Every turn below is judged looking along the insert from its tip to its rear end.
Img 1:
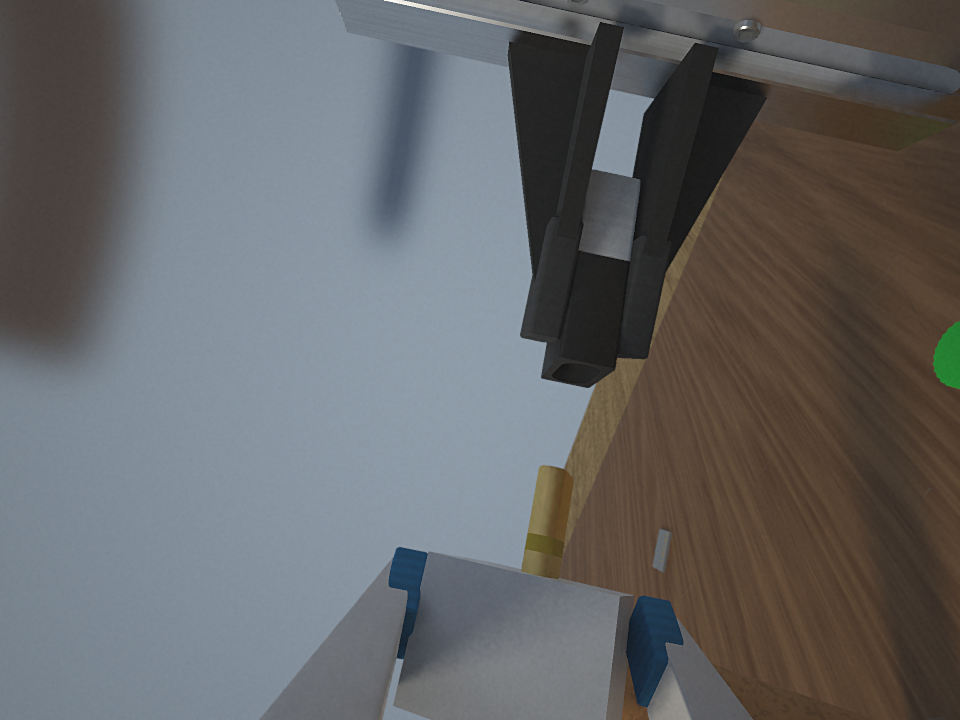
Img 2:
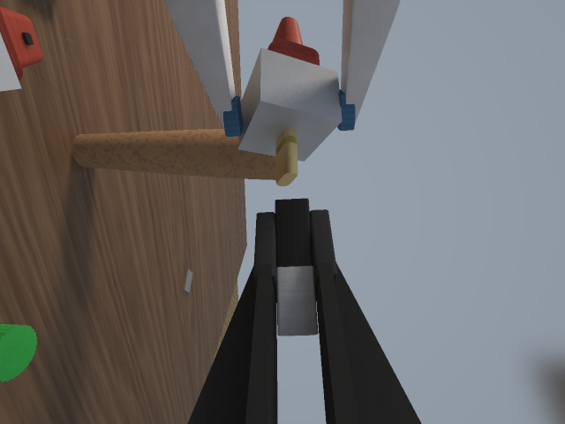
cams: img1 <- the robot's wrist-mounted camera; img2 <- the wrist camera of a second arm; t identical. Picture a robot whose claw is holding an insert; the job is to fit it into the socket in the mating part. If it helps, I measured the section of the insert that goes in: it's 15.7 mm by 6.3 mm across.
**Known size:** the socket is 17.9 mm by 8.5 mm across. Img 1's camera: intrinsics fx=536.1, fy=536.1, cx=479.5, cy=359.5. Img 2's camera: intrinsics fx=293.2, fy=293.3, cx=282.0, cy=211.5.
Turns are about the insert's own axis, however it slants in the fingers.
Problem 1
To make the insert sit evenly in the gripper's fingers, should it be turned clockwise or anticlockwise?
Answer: anticlockwise

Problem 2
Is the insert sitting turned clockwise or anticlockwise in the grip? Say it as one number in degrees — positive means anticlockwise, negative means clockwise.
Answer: -23.8
